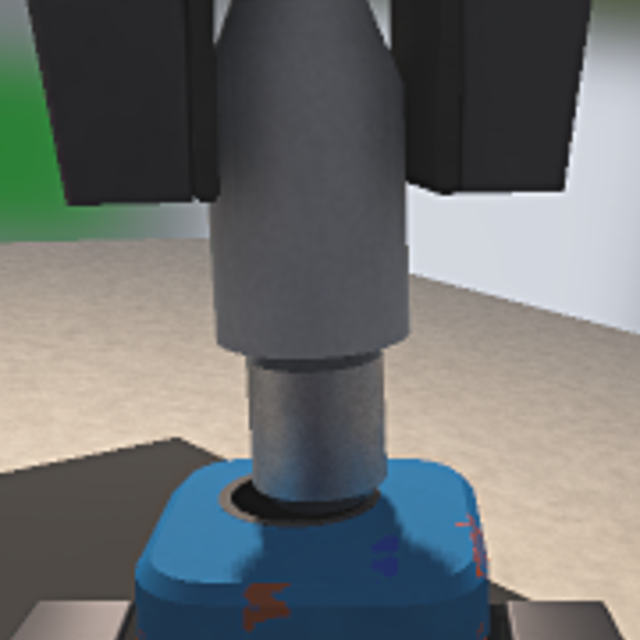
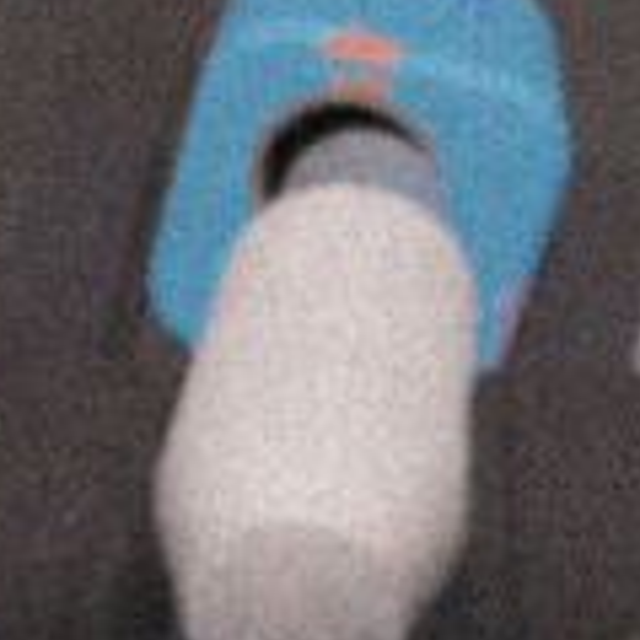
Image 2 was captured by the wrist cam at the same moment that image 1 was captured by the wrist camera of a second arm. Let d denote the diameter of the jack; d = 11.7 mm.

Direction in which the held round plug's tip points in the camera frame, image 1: [0.03, 0.98, 0.19]
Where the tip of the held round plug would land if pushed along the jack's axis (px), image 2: (366, 192)
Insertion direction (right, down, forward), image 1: [0.00, 0.98, 0.19]
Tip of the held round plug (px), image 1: (321, 494)
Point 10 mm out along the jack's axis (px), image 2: (333, 251)
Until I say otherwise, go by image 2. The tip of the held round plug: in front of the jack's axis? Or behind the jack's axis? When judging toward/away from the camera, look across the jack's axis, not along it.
Behind
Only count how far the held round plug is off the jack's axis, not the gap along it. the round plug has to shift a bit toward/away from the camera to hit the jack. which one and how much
toward, 1.0 mm
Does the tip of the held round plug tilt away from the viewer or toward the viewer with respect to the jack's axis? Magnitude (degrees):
0°
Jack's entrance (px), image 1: (299, 494)
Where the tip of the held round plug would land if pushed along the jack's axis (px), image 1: (321, 497)
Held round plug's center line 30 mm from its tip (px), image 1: (304, 138)
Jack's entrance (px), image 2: (343, 177)
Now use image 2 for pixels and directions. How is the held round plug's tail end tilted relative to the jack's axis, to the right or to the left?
Left
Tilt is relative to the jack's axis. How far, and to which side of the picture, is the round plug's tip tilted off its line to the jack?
2° to the right
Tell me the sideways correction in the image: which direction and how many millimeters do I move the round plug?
Left, 1.7 mm
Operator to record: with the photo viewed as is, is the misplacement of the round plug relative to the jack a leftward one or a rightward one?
Rightward
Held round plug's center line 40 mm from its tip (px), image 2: (295, 600)
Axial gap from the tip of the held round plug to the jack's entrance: 0.0003 m
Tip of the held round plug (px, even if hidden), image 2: (366, 194)
